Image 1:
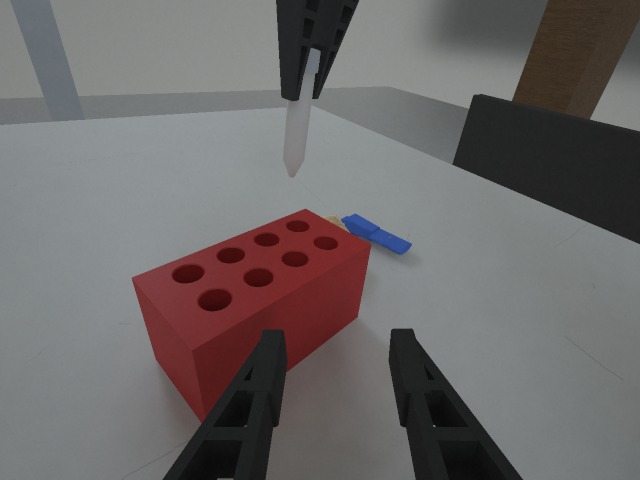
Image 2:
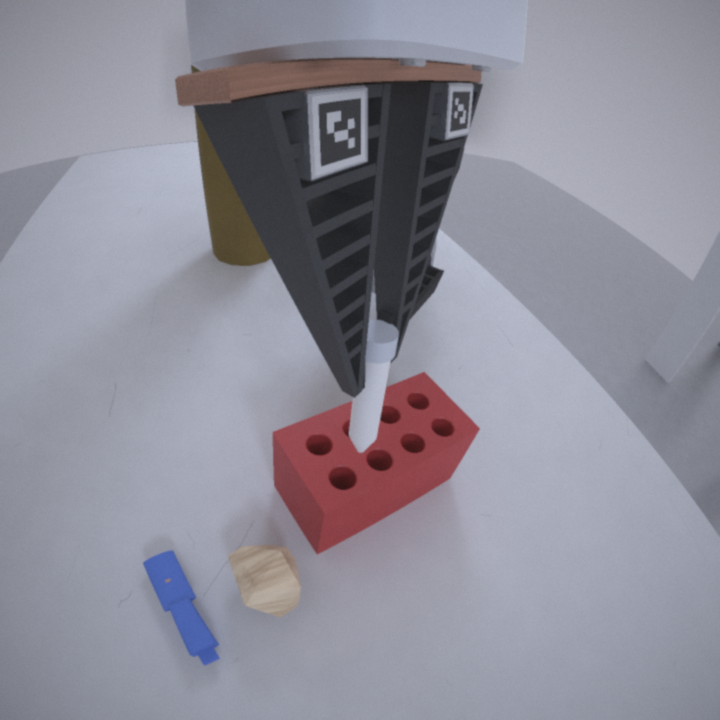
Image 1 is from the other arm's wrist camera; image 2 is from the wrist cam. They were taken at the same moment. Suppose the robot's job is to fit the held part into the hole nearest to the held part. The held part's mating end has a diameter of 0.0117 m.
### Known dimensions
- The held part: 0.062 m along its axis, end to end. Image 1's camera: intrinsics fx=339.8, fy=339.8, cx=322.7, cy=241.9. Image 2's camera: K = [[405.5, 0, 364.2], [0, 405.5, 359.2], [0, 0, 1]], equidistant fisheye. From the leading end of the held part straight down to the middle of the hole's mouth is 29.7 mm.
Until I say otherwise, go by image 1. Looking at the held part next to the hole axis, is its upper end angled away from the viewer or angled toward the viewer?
toward
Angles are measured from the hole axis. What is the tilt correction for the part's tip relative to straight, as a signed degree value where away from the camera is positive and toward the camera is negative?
-3°
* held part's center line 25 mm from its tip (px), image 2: (366, 410)
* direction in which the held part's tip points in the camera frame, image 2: [-0.10, 0.78, 0.61]
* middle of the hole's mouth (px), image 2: (342, 477)
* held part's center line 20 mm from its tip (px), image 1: (295, 141)
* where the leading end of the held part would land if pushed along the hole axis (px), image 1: (290, 222)
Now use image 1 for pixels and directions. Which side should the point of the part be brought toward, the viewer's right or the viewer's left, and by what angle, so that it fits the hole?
The viewer's right, 4°
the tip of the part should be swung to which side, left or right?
right
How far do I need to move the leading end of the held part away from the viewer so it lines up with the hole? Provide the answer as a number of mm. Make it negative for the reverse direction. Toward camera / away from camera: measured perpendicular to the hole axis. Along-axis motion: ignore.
-3
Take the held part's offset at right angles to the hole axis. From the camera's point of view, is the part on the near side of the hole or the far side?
The far side.
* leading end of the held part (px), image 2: (360, 450)
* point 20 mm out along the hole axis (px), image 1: (299, 195)
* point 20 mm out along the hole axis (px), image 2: (348, 455)
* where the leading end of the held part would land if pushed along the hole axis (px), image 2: (351, 483)
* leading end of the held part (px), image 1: (291, 176)
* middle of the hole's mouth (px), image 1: (298, 225)
